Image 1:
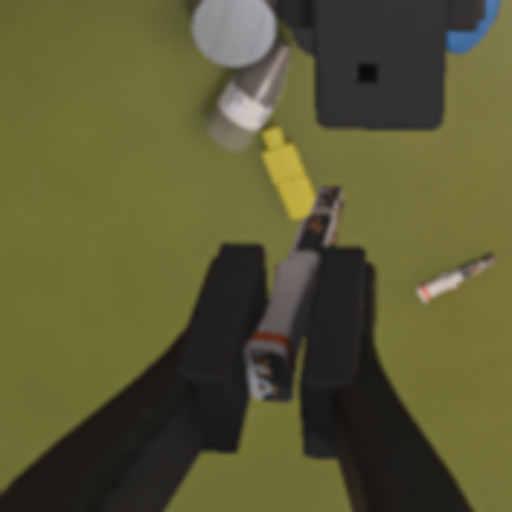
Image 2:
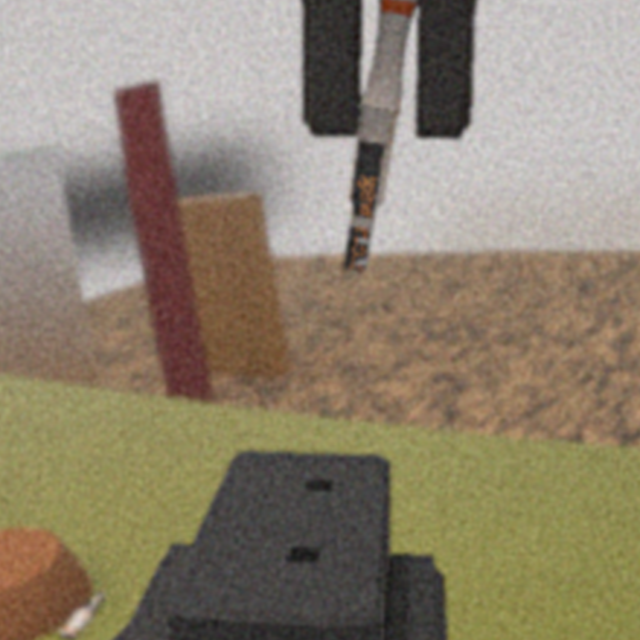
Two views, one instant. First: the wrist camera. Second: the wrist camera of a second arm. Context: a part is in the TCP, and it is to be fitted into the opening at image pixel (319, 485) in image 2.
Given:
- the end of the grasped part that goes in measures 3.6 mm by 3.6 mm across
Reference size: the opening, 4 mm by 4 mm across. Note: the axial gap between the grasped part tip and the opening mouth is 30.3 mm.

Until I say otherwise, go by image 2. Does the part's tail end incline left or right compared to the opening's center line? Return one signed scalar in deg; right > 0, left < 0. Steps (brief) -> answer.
Tip at [354, 269]
30 mm back along its center line: [387, 62]
If it were straight, that would be at [357, 58]
The difference has a component of 31.1 px right
At about 7.12 px/mm, that's 31.1 / 7.12 = 4.4 mm
Its tail end leans asin(4.4 / 30) = 8° that way, so its tip points left
Answer: 8

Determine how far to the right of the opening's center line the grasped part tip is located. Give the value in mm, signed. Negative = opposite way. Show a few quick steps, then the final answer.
Tip at [354, 269], opening at [319, 485]
Gap along the axis ≈ 30.3 mm
Pushed straight in, it lands at [354, 462]
Its miss has a component of 34.6 px right
Scale that way ≈ 6.68 px/mm
Offset = 34.6 / 6.68 = 5.2 mm
Answer: 5.2

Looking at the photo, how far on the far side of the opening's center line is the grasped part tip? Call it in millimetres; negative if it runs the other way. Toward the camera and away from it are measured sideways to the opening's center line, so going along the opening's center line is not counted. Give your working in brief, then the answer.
Image 2: tip at [354, 269], opening at [319, 485]
Image 1: tip at [332, 194], opening at [366, 73]
Let g be the gap along the axis, d the offset away from image 2's camera, and s the offset to the right in image 2
s ≈ 5.2 mm
In image 2 it looks 30.6 mm out along the axis: 0.9 g + 0.44 d - 0.01 s = 30.6
In image 1 it looks 20.3 mm out along the axis: 0.41 g + 0.9 d + 0.16 s = 20.3
Solving: g = 30.2 mm, d = 7.9 mm
Answer: 7.9

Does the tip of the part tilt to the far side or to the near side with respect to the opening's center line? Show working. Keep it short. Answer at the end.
If it were straight, the part would be seen about 78° from end-on
It's seen about 82° from end-on
Its tail end leans 82 - 78 = 4° to the far side, so its tip points to the near side
Answer: Near side

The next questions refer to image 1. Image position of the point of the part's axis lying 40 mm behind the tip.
[268, 373]

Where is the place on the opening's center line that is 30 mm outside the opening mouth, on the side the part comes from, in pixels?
[359, 150]

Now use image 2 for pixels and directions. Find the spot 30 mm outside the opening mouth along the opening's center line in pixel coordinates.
[317, 283]

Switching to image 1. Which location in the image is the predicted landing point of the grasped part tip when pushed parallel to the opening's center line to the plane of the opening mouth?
[344, 111]

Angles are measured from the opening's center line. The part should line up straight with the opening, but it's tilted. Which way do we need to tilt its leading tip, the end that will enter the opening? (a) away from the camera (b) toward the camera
a

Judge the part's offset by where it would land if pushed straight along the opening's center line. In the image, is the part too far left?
Yes

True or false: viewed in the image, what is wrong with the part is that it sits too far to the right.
False
